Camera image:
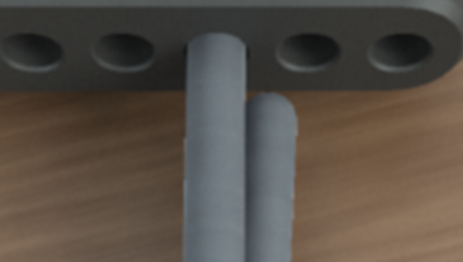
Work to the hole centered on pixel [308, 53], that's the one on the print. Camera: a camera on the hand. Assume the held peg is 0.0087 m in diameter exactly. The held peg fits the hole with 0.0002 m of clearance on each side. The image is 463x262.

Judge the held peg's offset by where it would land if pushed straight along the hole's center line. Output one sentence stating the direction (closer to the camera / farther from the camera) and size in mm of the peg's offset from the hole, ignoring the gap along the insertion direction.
The peg is 5.5 mm farther from the camera.
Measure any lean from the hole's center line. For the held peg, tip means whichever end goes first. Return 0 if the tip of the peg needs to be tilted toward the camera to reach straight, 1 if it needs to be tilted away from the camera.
1
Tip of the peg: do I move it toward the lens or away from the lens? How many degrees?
Away from the lens, 2°
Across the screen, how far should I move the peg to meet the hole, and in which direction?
6.0 mm to the right
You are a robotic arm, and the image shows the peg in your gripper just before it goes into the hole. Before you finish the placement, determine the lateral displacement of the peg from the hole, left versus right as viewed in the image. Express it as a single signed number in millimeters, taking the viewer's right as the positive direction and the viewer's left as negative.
-6.0 mm
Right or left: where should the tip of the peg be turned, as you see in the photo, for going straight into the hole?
left
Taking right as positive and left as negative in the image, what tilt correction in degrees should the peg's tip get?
-3°
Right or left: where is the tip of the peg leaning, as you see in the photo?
right
